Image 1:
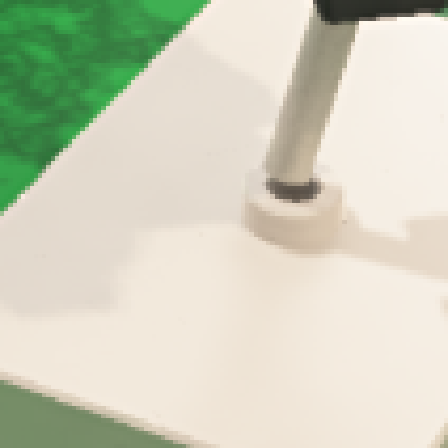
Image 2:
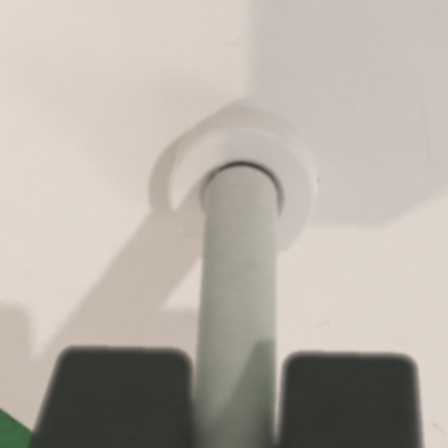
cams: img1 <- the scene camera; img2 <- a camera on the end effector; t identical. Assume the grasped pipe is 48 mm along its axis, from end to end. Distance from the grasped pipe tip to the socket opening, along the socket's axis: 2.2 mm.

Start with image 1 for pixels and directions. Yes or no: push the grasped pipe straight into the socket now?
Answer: No. Swing the grasped pipe's back end 12 degrees left and 6 degrees toward the camera, pivoting on its tip. Shift the grasped pipe 1 mm right. Then guide it straight in.
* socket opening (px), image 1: x=294, y=185
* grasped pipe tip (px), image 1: x=286, y=171
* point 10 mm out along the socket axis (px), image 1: x=298, y=120
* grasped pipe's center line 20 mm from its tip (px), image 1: x=329, y=37
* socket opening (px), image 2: x=241, y=197
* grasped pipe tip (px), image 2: x=241, y=195
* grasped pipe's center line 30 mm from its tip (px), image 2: x=233, y=430
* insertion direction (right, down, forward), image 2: [0.02, -0.40, 0.92]
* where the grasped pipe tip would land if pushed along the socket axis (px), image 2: x=243, y=186
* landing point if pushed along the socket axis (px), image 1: x=285, y=185
